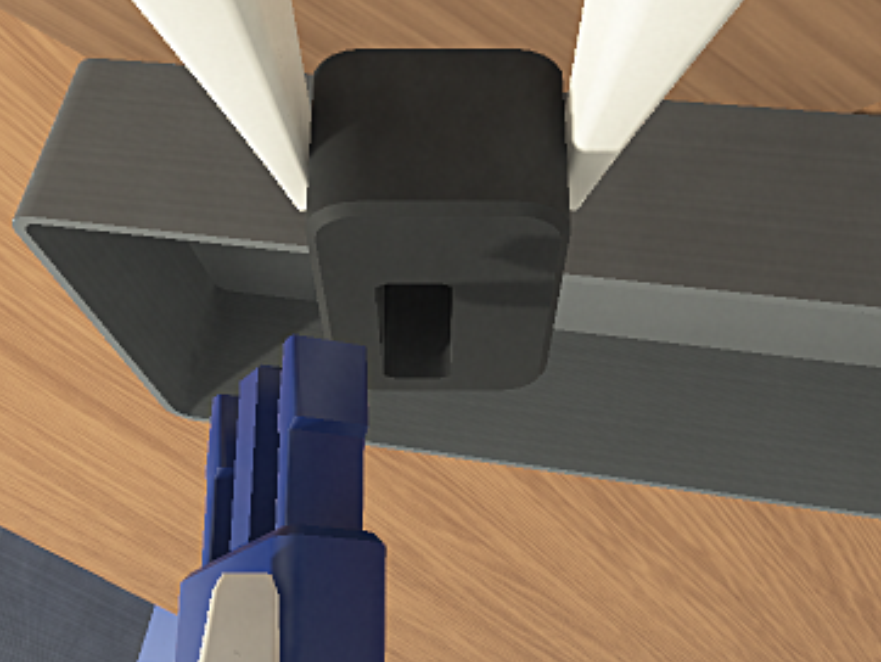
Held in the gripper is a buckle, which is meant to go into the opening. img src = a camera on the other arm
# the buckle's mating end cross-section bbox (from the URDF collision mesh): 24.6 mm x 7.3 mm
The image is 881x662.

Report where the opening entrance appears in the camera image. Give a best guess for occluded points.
(416, 334)
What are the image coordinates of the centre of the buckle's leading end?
(285, 374)
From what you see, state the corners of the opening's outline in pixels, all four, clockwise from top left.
(374, 283), (453, 283), (451, 377), (383, 377)
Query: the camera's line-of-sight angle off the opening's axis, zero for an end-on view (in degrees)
66 degrees
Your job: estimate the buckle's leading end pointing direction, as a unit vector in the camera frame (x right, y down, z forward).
[0.00, -0.91, 0.42]
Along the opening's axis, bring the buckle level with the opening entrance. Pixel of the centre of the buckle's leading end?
(292, 258)
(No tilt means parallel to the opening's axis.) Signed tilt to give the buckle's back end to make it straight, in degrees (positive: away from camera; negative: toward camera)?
-5°
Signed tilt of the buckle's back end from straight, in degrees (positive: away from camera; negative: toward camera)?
+5°
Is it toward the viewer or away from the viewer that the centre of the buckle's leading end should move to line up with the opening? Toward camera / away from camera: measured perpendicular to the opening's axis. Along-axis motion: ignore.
away
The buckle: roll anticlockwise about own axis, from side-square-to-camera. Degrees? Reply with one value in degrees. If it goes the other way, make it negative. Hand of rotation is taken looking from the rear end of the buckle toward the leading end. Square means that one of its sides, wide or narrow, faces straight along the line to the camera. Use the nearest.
-21
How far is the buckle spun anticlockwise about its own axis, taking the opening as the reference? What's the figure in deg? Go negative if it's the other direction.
-27
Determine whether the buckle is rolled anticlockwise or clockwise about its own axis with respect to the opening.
clockwise
